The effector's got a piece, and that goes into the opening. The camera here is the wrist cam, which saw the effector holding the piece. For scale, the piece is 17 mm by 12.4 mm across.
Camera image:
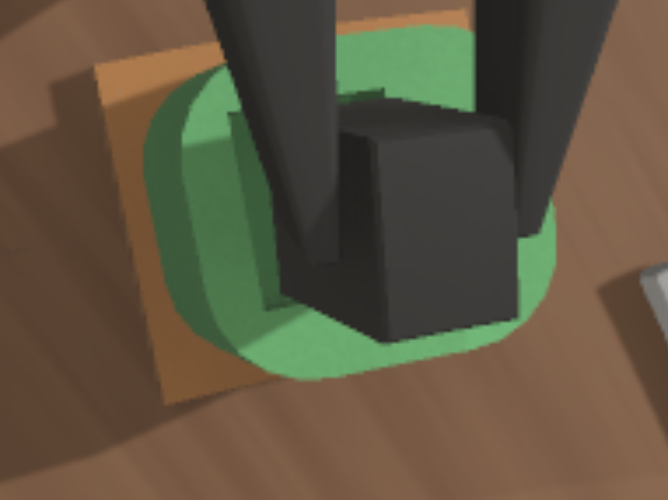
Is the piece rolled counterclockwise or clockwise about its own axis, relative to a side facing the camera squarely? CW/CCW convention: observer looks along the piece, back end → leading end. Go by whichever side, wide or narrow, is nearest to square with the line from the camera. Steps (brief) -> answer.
Across its leading end, its midline runs from (327, 109) to (340, 276)
Square to the camera, that would run from (364, 112) to (304, 274)
So it's rolled about 26° counterclockwise
Answer: counterclockwise

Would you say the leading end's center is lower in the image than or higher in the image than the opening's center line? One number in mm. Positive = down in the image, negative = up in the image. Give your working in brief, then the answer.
Leading end at (333, 193), opening at (323, 198)
Gap along the axis ≈ 3.6 mm
Pushed straight in, it lands at (322, 193)
Its miss has a component of 4.4 px up in the image
Scale that way ≈ 10.34 px/mm
Offset = 4.4 / 10.34 = 0.4 mm
Answer: -0.4

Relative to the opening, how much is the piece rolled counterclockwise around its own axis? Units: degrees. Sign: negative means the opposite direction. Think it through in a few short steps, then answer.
Across its leading end, its midline runs from (327, 109) to (340, 276)
Matched to the opening, that would run from (324, 109) to (342, 275)
So it's rolled about 1° clockwise
Answer: -1

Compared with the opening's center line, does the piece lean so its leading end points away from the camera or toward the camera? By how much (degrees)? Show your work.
Leading end at (333, 193)
20 mm back along its center line: (443, 229)
If it were straight, that would be at (409, 195)
The difference has a component of 36.9 px away from the camera
At about 12.26 px/mm, that's 36.9 / 12.26 = 3.0 mm
Its back end leans asin(3.0 / 20) = 9° that way, so its leading end points toward the camera
Answer: toward, 9°

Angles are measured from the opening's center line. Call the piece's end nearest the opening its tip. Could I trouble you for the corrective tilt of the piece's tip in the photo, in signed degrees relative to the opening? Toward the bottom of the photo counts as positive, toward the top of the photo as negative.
+8°

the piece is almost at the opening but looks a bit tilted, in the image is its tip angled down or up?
its tip is angled up.
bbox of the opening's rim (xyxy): [227, 87, 414, 311]
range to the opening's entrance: 13.4 cm
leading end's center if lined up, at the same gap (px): (335, 198)
